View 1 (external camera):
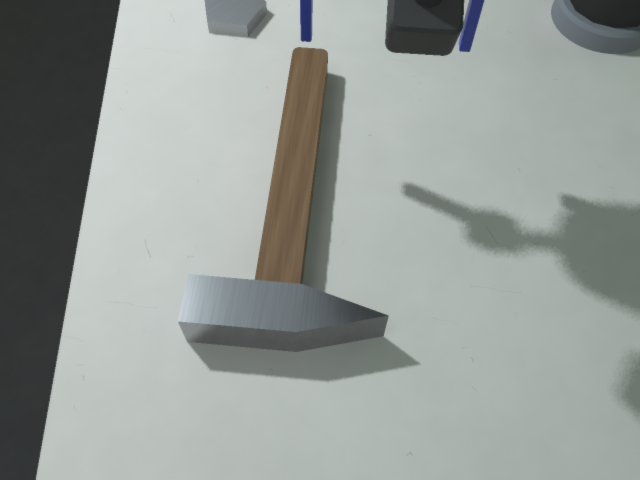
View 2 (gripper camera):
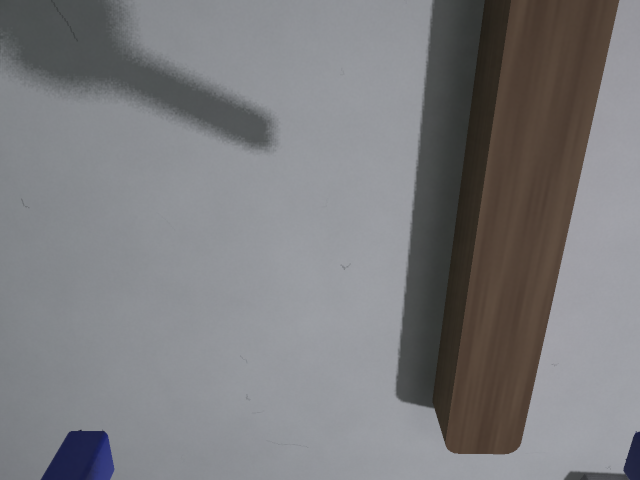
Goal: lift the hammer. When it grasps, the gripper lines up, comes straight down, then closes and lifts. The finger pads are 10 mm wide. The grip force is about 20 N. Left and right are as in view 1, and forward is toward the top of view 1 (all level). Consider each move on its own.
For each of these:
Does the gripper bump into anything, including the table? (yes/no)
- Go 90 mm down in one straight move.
yes
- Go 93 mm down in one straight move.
yes
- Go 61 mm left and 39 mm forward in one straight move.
no
